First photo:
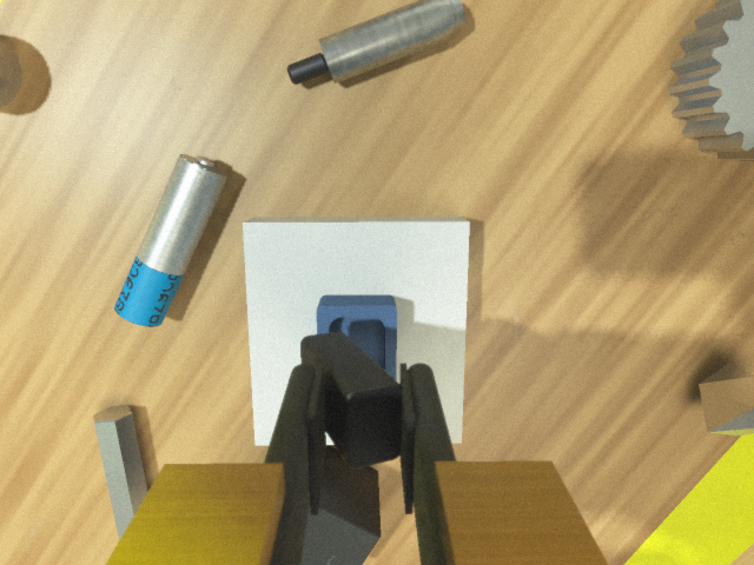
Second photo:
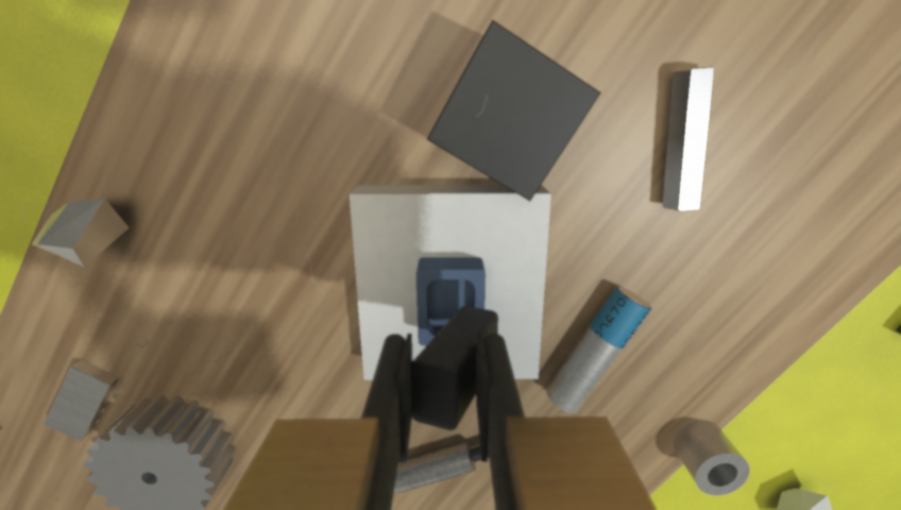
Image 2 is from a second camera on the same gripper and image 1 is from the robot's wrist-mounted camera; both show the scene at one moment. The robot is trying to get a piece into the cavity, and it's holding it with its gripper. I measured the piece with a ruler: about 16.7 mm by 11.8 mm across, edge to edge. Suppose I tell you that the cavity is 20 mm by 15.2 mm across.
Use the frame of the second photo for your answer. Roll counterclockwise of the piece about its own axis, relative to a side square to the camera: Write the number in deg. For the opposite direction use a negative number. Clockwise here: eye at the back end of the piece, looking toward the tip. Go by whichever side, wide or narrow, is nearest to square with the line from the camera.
30

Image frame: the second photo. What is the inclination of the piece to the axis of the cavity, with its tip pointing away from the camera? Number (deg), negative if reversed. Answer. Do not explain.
3

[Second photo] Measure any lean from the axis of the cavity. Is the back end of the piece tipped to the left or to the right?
left

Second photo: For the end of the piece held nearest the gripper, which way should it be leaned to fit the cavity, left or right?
right

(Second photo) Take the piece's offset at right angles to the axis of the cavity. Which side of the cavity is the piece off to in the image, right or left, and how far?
Right, 8 mm

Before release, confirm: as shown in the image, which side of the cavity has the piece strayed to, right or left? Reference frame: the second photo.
Right

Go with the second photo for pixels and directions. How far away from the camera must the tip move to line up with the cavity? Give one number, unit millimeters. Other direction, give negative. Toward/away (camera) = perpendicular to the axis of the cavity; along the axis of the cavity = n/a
-2

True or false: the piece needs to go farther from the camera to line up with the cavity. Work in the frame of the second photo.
False
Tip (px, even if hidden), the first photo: (323, 364)
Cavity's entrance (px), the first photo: (357, 352)
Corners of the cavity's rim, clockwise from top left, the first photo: (328, 317), (385, 316), (385, 386), (329, 387)
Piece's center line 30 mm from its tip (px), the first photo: (369, 419)
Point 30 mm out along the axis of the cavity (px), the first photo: (355, 400)
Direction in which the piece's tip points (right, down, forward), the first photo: [-0.39, -0.23, 0.89]
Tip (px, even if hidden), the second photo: (478, 333)
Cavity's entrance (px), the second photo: (451, 308)
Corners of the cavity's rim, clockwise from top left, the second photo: (426, 279), (475, 279), (474, 336), (427, 337)
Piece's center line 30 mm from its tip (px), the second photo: (438, 389)
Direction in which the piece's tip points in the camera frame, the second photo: [0.35, -0.30, 0.89]
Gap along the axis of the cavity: 13 mm
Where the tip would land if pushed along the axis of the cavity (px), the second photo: (476, 313)
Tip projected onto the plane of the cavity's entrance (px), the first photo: (327, 347)
